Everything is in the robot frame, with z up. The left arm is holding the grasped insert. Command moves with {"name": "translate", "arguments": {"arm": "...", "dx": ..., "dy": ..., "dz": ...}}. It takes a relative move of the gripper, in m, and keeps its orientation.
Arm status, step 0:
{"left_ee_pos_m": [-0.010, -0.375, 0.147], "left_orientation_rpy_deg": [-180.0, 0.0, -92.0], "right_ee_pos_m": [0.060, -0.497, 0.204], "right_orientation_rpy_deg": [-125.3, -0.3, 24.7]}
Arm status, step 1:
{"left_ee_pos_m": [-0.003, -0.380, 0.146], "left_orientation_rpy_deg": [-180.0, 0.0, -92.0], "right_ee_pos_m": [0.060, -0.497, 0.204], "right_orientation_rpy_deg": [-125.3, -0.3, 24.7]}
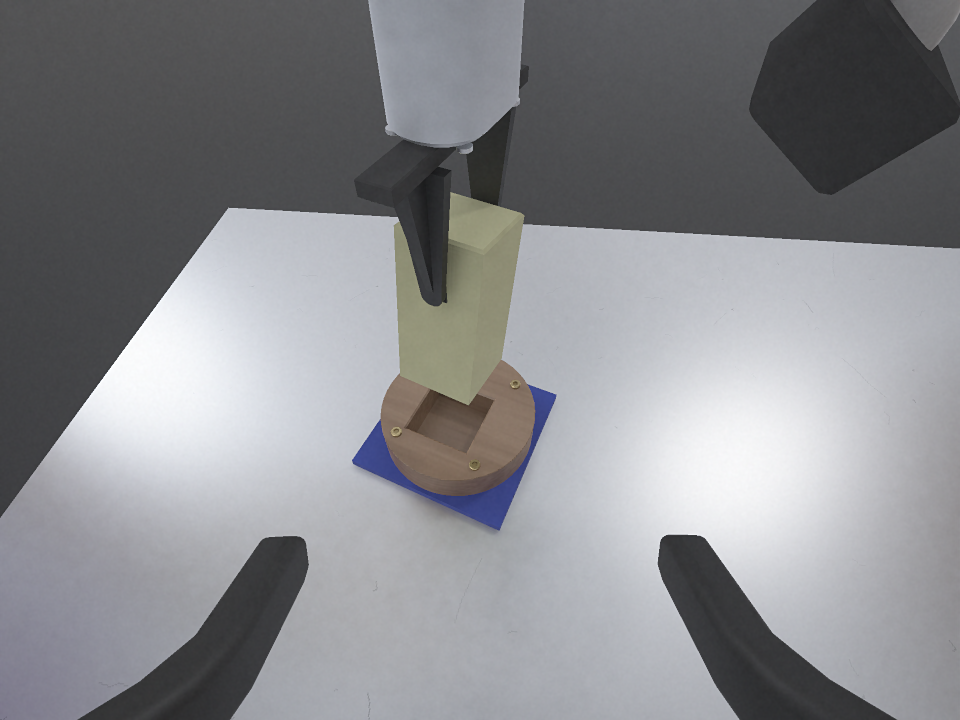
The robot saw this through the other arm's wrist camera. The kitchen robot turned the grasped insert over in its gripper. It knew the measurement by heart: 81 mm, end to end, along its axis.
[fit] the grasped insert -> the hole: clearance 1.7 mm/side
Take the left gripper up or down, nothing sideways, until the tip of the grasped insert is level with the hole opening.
{"name": "translate", "arguments": {"arm": "left", "dx": 0.000, "dy": 0.000, "dz": -0.062}}
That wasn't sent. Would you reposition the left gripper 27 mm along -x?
{"name": "translate", "arguments": {"arm": "left", "dx": -0.027, "dy": 0.000, "dz": 0.000}}
